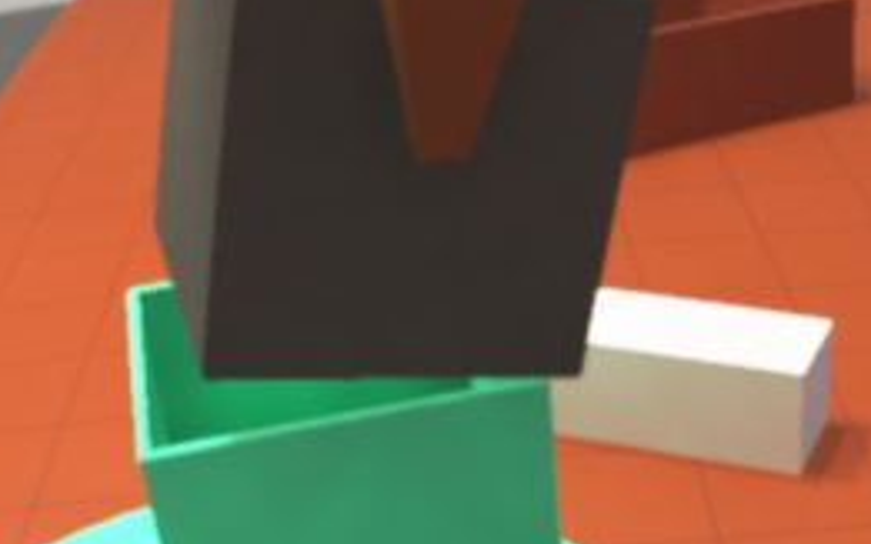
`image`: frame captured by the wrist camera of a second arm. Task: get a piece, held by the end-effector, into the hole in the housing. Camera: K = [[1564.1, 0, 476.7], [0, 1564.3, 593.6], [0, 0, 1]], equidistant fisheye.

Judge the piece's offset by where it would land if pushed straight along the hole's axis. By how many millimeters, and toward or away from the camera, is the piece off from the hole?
6.1 mm toward the camera.
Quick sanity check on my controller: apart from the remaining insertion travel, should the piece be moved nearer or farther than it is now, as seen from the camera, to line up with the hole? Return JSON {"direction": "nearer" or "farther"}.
{"direction": "farther"}
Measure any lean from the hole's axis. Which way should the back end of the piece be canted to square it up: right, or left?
It should be canted left.
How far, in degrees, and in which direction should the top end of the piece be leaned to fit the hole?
14° to the left
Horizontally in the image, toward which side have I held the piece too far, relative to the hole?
The right.
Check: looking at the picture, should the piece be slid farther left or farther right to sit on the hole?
Farther left
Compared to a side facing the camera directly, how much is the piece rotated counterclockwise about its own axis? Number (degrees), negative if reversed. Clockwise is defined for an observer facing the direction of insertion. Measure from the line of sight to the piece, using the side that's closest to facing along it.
16
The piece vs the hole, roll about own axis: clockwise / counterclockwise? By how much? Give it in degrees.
5 degrees counterclockwise
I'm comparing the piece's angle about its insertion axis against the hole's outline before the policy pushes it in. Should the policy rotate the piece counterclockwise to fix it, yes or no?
No.
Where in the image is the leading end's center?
(352, 300)
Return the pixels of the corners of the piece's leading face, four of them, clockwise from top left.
(159, 234), (466, 238), (572, 379), (206, 381)
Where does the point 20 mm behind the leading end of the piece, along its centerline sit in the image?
(367, 179)
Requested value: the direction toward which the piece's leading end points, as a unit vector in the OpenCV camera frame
[-0.15, 0.82, 0.55]
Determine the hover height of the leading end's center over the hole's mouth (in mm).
7.1
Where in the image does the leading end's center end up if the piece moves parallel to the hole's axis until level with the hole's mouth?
(357, 340)
